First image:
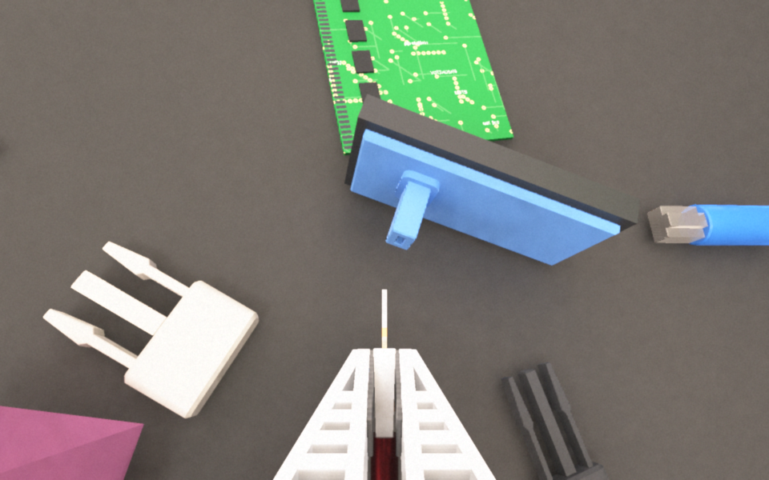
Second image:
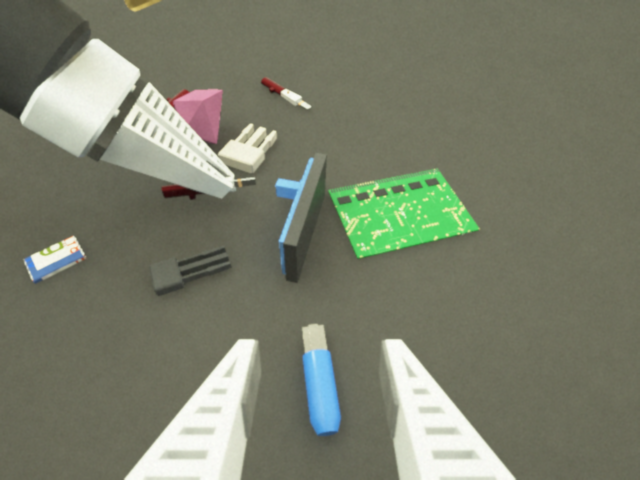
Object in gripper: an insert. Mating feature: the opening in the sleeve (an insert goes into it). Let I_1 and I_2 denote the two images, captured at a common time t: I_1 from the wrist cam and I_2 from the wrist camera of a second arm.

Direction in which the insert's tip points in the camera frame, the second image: [0.99, -0.12, 0.01]
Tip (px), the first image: (384, 290)
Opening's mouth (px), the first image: (400, 240)
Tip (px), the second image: (255, 181)
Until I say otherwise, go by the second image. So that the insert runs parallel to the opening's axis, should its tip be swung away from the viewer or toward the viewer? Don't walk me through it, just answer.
Toward
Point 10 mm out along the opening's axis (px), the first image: (389, 274)
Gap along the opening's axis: 15.1 mm
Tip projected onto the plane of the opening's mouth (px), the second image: (277, 185)
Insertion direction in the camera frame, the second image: [0.97, 0.19, -0.12]
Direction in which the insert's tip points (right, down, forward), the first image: [0.00, -0.97, 0.23]
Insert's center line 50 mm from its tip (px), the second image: (181, 190)
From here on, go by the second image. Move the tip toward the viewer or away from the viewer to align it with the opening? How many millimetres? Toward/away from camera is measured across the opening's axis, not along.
Away, 1.4 mm
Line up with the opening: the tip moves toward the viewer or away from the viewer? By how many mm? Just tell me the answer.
Away, 1.4 mm
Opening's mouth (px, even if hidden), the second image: (277, 187)
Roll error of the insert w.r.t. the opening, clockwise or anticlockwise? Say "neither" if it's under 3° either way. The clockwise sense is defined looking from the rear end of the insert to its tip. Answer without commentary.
Anticlockwise
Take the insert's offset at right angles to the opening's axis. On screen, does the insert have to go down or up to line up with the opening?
Down
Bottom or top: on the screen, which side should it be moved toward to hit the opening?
bottom
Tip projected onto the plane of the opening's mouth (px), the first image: (401, 238)
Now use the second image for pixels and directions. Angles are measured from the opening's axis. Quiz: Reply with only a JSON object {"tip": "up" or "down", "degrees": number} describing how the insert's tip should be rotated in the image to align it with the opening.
{"tip": "down", "degrees": 17.1}
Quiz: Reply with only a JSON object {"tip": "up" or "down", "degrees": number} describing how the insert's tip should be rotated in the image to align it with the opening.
{"tip": "down", "degrees": 17.1}
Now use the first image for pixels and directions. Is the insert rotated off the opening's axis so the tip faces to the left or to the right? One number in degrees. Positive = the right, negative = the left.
-18.0
